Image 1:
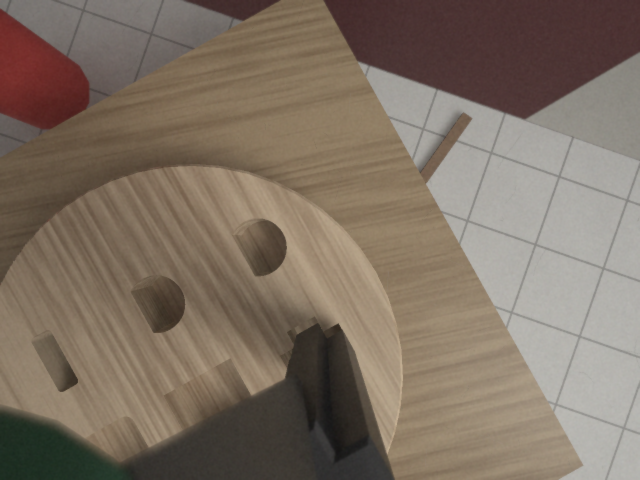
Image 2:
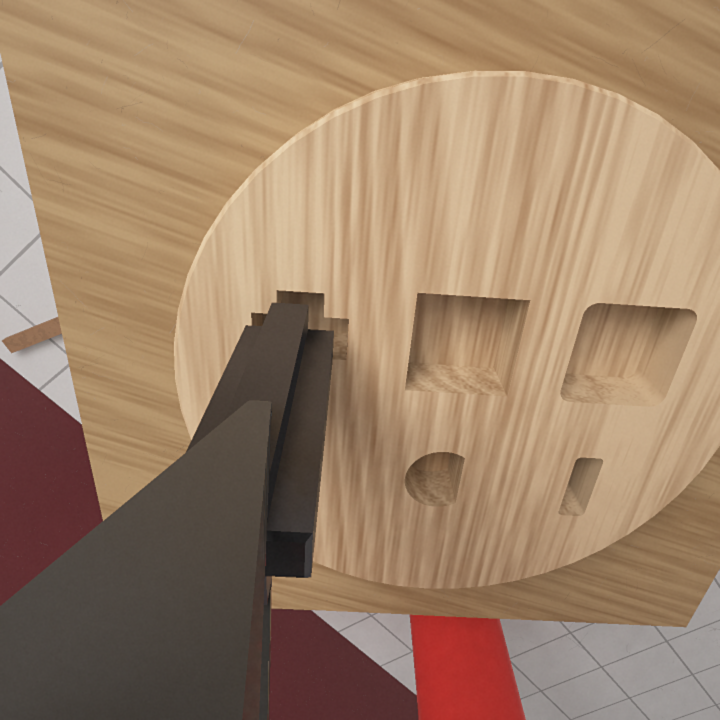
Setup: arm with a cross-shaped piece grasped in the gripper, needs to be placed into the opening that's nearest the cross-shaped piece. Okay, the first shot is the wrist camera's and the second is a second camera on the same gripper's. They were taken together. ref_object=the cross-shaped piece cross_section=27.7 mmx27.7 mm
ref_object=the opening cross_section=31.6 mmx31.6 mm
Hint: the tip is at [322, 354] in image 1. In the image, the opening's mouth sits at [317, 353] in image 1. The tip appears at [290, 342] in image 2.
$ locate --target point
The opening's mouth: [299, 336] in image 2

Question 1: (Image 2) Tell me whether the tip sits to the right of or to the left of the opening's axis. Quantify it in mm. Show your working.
Tip at [290, 342], opening at [299, 336]
Gap along the axis ≈ 4.8 mm
Pushed straight in, it lands at [292, 335]
Its miss has a component of 7.8 px to the left
Scale that way ≈ 3.06 px/mm
Offset = 7.8 / 3.06 = 2.5 mm
Final answer: Left, 2.5 mm

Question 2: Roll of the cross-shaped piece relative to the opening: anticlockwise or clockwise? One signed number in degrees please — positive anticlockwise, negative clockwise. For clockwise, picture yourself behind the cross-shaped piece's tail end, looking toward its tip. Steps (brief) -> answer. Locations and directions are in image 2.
Across its tip, its midline runs from [250, 339] to [329, 344]
Matched to the opening, that would run from [250, 339] to [329, 344]
So it's rolled about 0°
Final answer: 0
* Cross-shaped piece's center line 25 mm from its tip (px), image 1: [322, 376]
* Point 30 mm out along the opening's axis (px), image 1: [316, 379]
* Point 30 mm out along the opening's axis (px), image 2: [288, 383]
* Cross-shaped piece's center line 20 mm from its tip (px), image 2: [282, 373]
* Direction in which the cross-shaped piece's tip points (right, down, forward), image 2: [0.00, -0.47, 0.88]
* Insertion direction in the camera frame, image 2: [0.00, -0.47, 0.88]
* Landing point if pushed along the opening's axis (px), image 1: [322, 351]

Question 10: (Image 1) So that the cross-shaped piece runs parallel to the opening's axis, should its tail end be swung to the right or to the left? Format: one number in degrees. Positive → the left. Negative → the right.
0

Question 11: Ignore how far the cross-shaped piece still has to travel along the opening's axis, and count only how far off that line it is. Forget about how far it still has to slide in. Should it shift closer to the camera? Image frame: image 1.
No

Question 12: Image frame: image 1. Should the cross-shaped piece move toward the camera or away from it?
away
